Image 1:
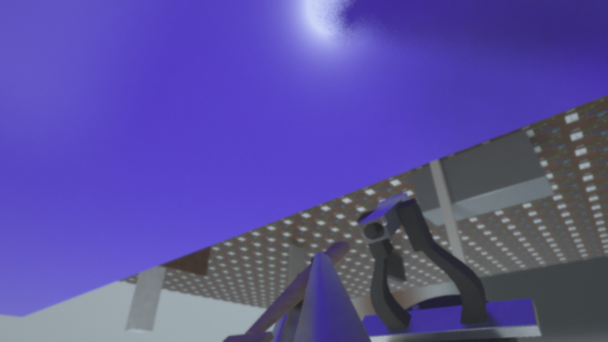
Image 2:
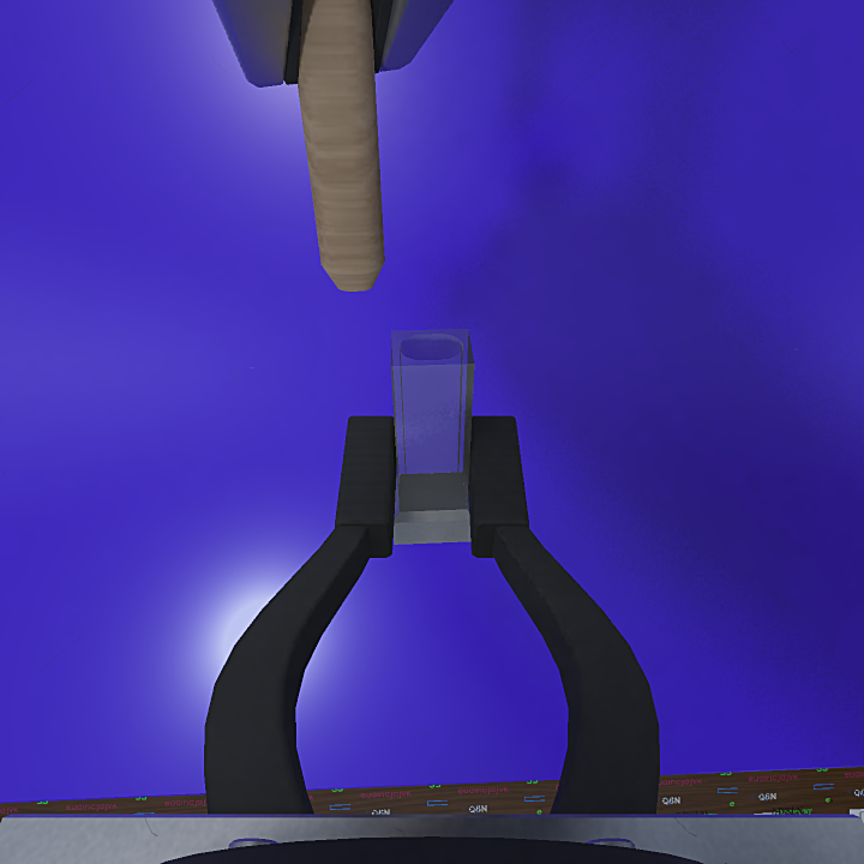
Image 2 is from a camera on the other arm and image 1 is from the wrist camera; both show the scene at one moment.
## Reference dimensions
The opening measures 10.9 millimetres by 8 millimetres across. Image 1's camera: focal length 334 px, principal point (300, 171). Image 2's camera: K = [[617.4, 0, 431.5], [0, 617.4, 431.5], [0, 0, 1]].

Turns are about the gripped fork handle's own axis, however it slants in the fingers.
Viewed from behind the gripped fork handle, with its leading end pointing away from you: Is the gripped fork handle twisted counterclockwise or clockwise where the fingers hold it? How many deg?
28° clockwise

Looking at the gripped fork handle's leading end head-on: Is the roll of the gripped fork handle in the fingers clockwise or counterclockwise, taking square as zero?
counterclockwise

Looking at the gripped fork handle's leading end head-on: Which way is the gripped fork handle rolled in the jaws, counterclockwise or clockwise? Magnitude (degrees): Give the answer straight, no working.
28° counterclockwise

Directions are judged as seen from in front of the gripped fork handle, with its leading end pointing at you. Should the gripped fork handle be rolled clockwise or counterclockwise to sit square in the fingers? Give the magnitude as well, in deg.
28° clockwise
